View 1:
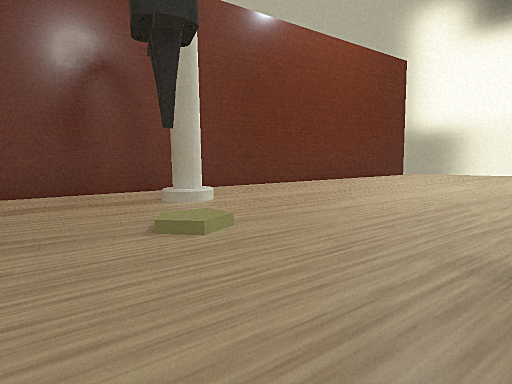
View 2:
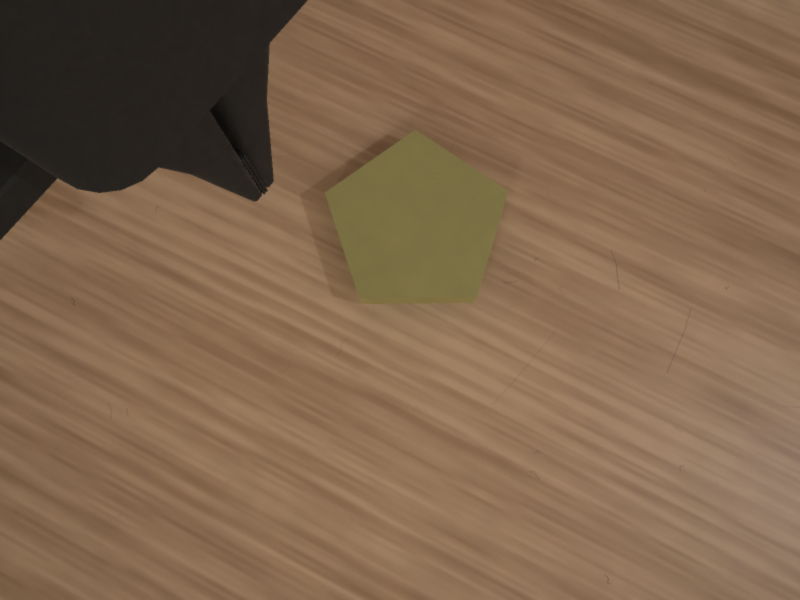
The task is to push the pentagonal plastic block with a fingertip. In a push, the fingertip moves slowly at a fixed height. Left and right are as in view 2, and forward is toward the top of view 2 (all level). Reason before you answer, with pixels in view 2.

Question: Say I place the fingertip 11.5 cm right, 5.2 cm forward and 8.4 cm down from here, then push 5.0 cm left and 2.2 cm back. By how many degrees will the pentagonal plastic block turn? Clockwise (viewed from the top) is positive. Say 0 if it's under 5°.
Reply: Center of mass: [416, 225]
Path: [575, 146] to [460, 195]
Looking along the push, its line passes 0.4 cm right of the center of mass.
That leaves almost no lever to turn it.
Answer: 0
